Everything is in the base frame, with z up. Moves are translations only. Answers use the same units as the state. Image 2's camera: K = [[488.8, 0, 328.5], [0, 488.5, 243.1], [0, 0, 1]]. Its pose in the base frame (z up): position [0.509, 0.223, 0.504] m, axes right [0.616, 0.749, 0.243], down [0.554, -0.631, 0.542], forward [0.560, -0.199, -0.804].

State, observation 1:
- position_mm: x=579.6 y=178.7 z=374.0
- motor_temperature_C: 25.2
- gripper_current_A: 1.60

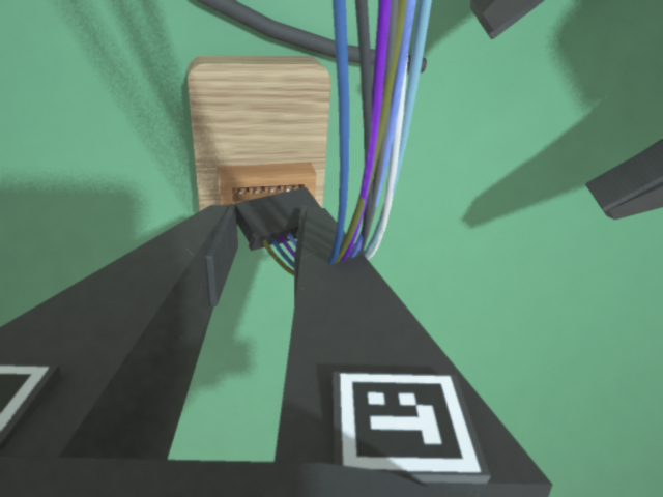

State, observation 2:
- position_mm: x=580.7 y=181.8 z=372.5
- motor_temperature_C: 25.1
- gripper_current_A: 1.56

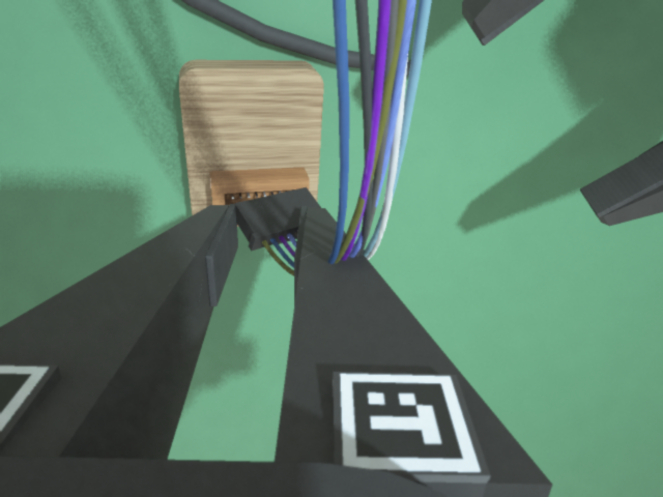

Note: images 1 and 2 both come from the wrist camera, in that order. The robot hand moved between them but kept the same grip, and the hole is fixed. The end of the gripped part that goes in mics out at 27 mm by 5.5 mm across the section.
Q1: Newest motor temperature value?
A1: 25.1 C
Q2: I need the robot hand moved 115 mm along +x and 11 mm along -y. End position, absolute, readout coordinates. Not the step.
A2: x=695.7 y=170.8 z=372.5
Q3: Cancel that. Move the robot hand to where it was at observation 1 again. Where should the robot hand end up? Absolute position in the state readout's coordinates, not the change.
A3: x=579.6 y=178.7 z=374.0
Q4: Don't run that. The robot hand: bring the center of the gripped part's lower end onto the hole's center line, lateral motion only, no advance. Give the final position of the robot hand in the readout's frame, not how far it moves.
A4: x=588.7 y=174.4 z=372.5
